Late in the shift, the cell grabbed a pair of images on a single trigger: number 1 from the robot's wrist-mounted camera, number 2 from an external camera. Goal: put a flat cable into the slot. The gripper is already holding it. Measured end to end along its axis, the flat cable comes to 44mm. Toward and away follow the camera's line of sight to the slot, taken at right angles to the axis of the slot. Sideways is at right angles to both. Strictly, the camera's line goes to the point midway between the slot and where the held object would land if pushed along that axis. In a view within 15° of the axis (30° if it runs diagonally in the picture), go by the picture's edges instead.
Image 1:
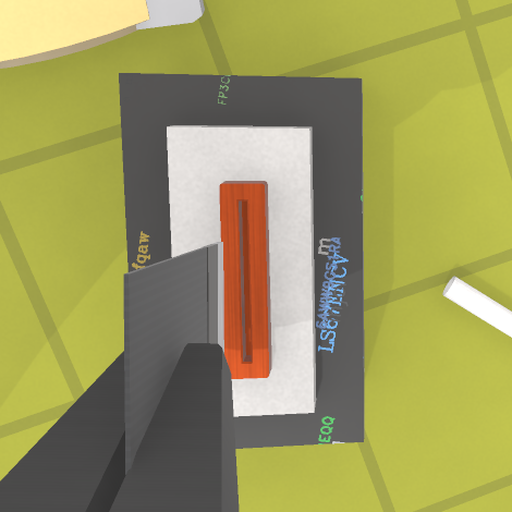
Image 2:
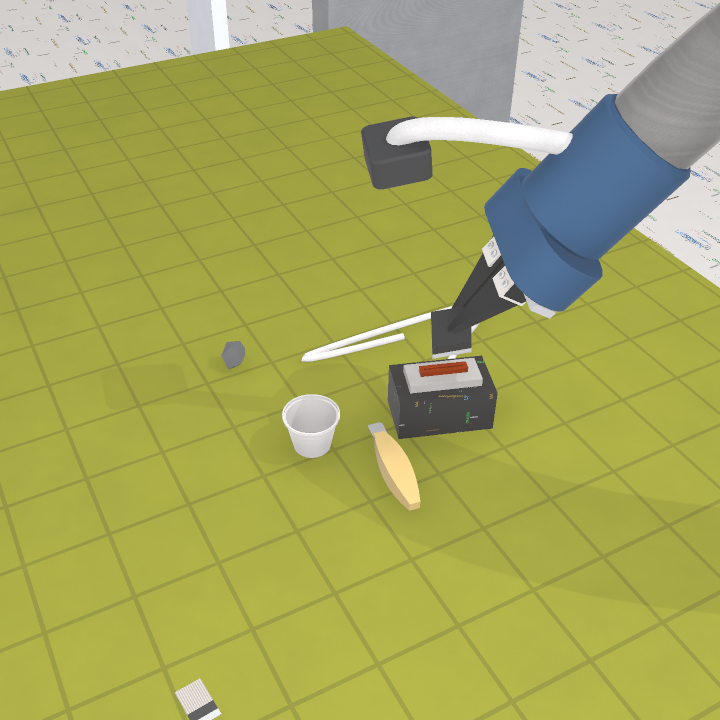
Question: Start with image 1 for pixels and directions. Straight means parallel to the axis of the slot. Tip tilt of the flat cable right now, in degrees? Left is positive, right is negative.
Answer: -6°
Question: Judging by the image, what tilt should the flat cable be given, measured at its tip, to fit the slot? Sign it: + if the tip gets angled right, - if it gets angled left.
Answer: -6°
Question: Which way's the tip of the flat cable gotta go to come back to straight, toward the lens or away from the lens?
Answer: Toward
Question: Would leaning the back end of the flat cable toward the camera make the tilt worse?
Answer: Yes
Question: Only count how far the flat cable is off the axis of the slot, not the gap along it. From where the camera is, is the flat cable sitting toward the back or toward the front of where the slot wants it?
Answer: back
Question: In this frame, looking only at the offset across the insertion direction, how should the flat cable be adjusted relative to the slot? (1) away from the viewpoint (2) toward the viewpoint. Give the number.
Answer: 2
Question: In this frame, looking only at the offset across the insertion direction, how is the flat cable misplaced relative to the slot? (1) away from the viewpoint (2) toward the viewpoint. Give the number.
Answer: 1
